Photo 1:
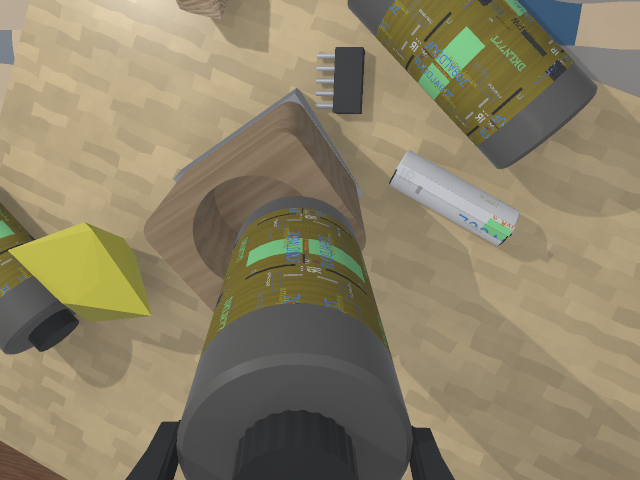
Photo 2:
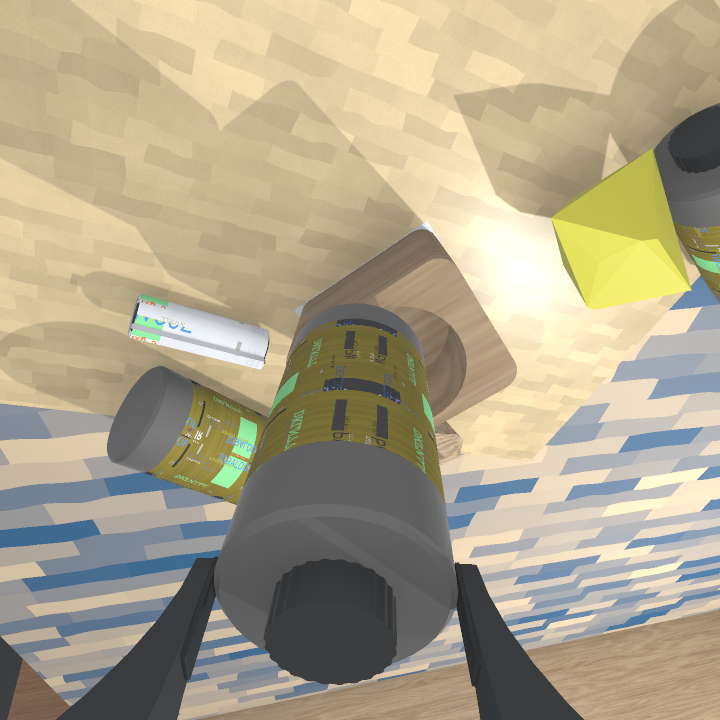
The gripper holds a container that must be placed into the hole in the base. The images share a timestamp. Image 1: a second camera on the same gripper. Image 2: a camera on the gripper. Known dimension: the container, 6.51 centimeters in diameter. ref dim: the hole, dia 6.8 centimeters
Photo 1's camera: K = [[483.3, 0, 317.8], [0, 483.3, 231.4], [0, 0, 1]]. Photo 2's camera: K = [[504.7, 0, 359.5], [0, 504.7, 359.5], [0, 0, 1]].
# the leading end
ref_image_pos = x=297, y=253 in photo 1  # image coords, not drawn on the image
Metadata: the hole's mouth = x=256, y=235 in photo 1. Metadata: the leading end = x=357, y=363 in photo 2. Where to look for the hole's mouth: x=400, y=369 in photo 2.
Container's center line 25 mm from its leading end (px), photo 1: x=297, y=275
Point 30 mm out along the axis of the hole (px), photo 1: x=249, y=263
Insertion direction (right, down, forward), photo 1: [0.00, -0.44, 0.90]
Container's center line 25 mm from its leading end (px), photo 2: x=355, y=389
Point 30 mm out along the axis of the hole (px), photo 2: x=404, y=397
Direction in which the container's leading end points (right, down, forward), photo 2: [0.04, -0.47, 0.88]
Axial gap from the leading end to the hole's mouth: 7.3 mm
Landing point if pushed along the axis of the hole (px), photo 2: x=357, y=357
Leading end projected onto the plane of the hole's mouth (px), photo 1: x=297, y=247
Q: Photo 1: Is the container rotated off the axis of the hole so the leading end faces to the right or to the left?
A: Left
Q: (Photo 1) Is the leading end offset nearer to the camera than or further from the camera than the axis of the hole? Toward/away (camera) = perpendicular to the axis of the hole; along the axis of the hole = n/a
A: Further
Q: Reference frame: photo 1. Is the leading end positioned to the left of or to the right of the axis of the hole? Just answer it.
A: Right
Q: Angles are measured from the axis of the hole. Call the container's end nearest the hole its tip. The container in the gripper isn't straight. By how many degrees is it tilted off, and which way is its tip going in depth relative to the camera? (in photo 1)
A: 4°, tip away from the camera
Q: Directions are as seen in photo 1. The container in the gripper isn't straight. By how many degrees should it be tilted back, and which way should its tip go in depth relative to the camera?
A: 4°, tip toward the camera
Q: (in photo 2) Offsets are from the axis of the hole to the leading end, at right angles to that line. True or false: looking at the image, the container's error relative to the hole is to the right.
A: False
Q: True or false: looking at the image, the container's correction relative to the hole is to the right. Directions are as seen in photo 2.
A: True
